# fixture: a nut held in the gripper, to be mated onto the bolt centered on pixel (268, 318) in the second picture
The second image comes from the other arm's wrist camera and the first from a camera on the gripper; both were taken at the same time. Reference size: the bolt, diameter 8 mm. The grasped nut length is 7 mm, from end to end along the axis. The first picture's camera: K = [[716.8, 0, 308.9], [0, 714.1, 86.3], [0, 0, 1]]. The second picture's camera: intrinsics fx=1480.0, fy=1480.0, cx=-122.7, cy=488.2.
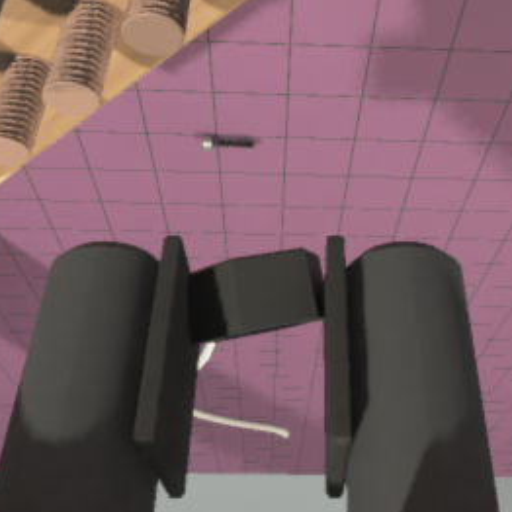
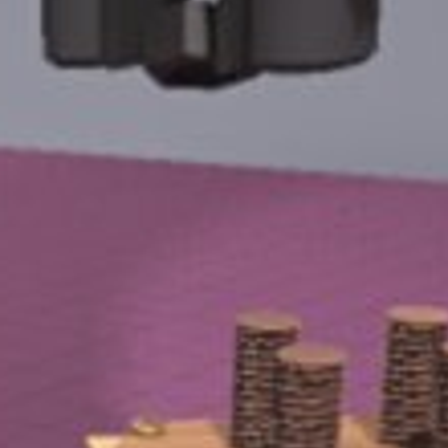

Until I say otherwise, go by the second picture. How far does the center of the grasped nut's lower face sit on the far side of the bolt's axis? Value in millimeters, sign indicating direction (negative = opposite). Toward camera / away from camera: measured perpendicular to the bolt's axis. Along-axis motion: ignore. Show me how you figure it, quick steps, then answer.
The second picture: leading end at [201, 74], bolt at [268, 318]
The first picture: leading end at [252, 263], bolt at [152, 36]
Let g be the gap along the axis, d the offset away from the second picture's camera, and s the offset to the right in the second picture
s ≈ -9.5 mm
In the second picture it looks 29.5 mm out along the axis: 0.98 g + 0.22 d + 0.01 s = 29.5
In the first picture it looks 14.3 mm across the axis (right is positive): 0.71 d - 0.71 s = 14.3
Solving: g = 27.8 mm, d = 10.6 mm
=> 10.6
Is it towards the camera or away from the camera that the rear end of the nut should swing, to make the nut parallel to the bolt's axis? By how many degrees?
22° towards
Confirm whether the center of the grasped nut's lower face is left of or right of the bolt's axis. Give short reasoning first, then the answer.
Leading end at [201, 74], bolt at [268, 318]
Gap along the axis ≈ 27.9 mm
Pushed straight on, it lands at [191, 298]
Its miss has a component of 77.8 px left
Scale that way ≈ 8.19 px/mm
Offset = 77.8 / 8.19 = 9.5 mm
=> Left
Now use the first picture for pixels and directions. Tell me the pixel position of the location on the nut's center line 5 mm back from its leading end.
[260, 312]
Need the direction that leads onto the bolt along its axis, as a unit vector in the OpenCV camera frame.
[0.00, -0.77, 0.63]
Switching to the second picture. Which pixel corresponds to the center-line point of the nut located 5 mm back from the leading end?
[202, 34]
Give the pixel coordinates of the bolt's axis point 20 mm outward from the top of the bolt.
[278, 150]
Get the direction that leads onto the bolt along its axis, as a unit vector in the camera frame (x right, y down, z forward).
[0.03, 0.94, 0.33]
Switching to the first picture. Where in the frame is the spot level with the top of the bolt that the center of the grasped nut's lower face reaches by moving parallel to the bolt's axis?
[263, 62]
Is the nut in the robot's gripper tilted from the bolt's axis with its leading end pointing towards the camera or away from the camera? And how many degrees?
17° towards
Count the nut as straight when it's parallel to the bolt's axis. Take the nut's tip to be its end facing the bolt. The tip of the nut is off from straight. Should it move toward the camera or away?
away
